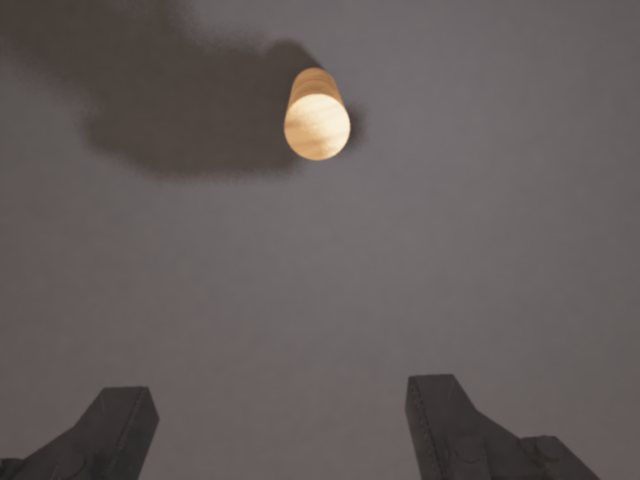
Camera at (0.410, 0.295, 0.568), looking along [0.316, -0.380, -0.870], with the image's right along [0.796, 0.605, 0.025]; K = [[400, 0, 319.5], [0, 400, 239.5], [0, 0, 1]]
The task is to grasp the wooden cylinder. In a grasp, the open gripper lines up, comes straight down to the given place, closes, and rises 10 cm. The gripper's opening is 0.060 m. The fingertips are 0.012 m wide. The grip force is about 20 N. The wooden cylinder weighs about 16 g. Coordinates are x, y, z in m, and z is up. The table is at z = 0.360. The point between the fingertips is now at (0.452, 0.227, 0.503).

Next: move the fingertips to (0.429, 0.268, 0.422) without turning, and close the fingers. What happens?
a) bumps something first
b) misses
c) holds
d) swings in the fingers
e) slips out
c

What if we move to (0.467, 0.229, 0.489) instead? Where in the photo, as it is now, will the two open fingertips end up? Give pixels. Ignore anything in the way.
(227, 377) and (441, 368)
